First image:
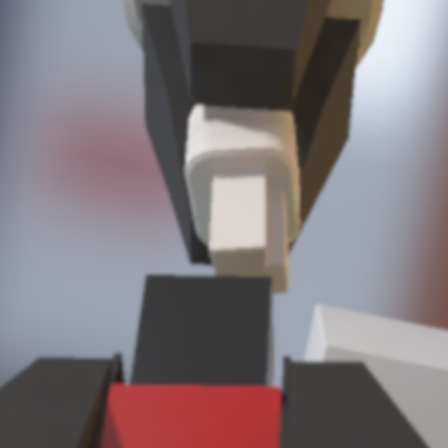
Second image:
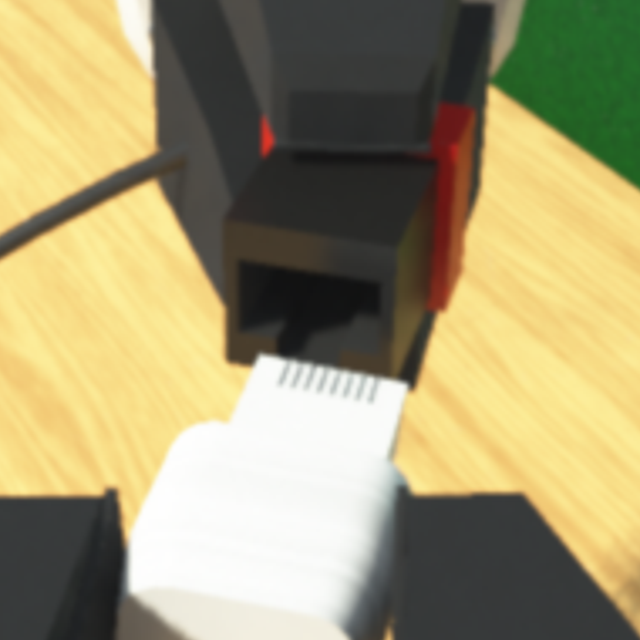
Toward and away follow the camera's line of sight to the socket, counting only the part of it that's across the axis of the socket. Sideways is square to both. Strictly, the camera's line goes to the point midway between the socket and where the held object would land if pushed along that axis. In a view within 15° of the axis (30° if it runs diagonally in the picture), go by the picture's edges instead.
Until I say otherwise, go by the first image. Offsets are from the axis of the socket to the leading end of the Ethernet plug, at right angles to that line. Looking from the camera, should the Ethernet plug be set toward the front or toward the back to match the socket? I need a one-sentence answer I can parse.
It should be set toward the front.
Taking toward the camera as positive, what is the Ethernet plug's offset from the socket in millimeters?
-4 mm
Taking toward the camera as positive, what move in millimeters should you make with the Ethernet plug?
4 mm
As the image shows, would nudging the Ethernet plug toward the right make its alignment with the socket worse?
Yes
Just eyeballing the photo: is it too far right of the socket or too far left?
It's too far right.
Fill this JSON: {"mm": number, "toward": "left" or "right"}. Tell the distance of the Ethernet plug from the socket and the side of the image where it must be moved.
{"mm": 3, "toward": "left"}
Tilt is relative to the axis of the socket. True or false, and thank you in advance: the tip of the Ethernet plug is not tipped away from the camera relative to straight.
True
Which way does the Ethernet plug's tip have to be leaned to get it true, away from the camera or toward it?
Away
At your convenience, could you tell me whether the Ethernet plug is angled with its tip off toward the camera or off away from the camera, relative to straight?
Toward
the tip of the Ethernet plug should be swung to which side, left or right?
left
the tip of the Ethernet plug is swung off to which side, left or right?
right
